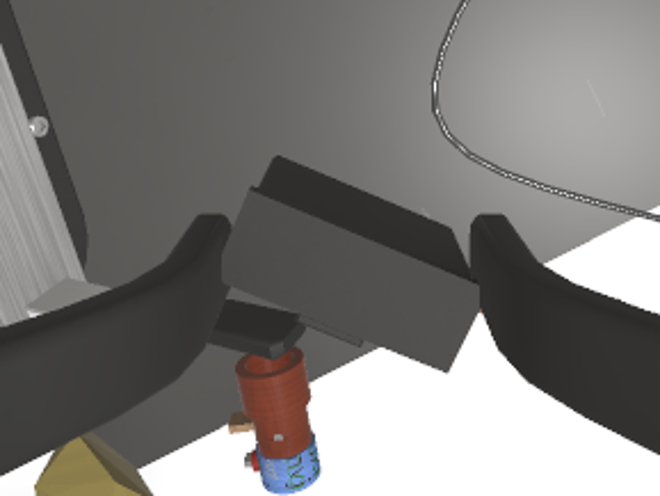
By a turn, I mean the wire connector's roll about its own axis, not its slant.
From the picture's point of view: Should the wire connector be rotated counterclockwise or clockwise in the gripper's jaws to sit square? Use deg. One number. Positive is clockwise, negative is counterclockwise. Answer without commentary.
-23
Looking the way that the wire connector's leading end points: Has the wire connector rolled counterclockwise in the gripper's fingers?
no
